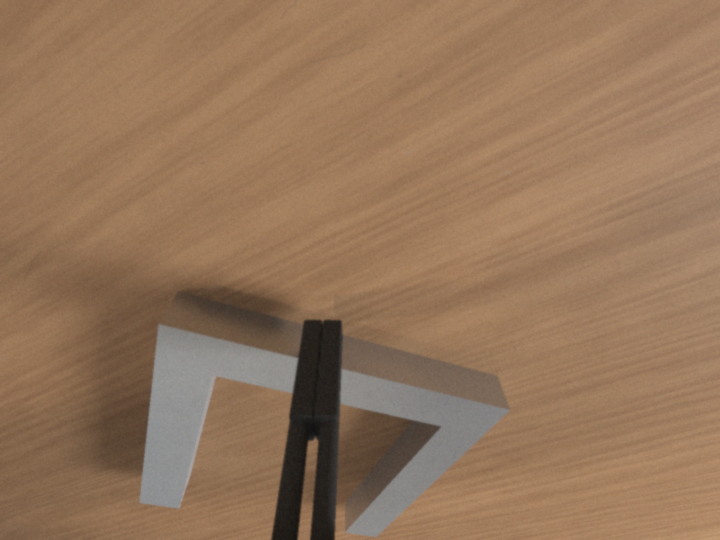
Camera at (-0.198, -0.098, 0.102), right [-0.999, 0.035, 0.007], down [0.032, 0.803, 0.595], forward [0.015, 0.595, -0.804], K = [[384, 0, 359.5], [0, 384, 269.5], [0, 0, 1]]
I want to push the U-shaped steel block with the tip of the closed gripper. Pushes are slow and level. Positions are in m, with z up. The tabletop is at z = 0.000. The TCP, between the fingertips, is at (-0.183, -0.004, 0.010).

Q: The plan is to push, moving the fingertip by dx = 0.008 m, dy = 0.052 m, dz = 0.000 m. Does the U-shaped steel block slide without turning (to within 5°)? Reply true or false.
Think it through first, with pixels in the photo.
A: The push goes from (323, 331) to (315, 419).
In the photo, it goes mostly down.
The center of mass is at (311, 428). Projected to the push's height, it's at (310, 432).
The push's line passes through the center of mass.
Pushing down, through the center of mass, slides it with almost no turn.
Answer: true

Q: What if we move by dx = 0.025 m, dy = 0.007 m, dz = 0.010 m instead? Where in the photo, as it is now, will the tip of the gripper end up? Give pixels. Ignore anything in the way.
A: (249, 370)

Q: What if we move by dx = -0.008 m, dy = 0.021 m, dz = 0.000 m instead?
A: (349, 370)
